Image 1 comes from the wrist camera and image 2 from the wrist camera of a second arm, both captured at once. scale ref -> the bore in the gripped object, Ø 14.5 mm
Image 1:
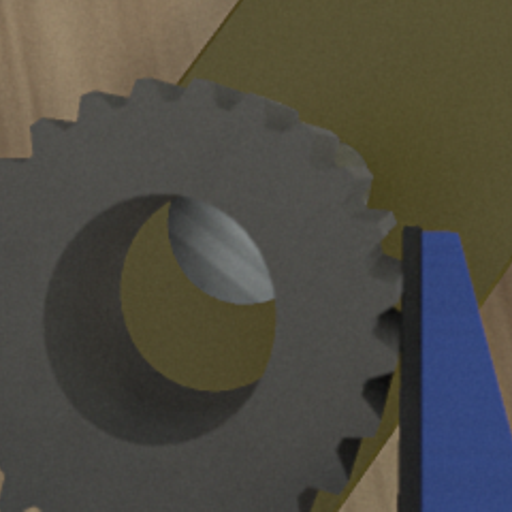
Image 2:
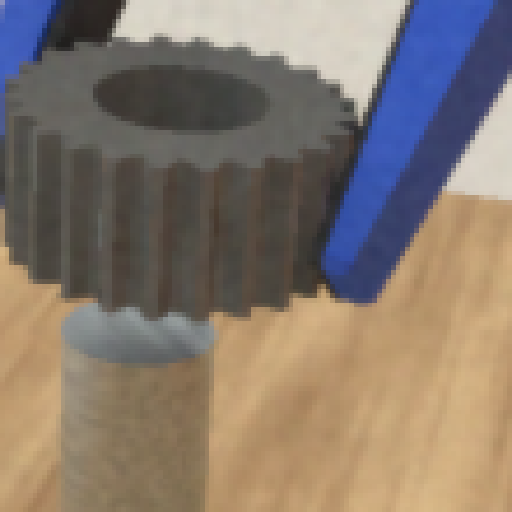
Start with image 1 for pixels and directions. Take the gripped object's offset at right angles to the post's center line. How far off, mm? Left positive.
0.9 mm
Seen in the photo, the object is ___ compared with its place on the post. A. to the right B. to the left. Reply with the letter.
B
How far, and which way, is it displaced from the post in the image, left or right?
0.9 mm left
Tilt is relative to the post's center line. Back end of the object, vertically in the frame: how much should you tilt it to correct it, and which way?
2°, down
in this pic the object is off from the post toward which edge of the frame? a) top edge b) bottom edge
b
